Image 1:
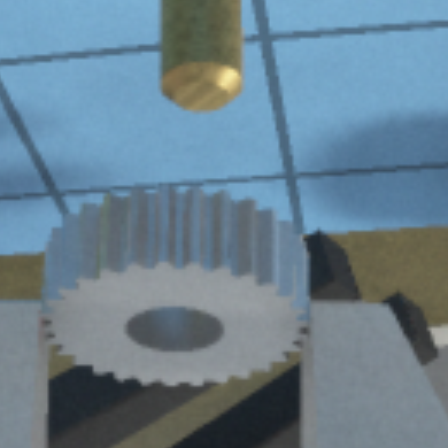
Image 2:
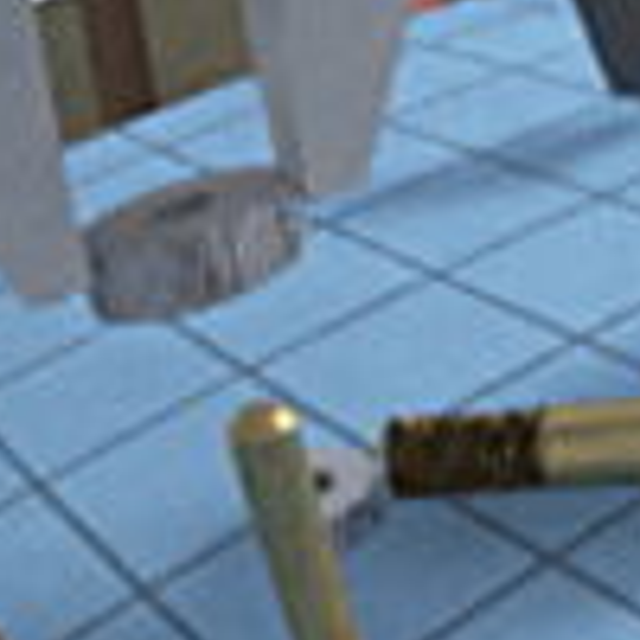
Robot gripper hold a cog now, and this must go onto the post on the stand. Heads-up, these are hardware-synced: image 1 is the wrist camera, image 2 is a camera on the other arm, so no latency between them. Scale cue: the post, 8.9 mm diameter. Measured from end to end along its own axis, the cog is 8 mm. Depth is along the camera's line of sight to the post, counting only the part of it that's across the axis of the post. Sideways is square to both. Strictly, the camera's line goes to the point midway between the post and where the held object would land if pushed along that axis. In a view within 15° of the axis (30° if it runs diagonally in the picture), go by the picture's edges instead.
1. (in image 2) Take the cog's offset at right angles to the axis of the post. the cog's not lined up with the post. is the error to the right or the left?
to the left

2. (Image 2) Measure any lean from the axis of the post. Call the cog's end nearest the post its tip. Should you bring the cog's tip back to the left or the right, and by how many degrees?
The left, 2°

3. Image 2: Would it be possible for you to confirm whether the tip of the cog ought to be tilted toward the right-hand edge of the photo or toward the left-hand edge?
It ought to be tilted toward the left-hand edge.

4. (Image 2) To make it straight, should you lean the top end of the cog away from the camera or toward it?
toward

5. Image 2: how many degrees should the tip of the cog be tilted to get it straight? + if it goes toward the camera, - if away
-5°
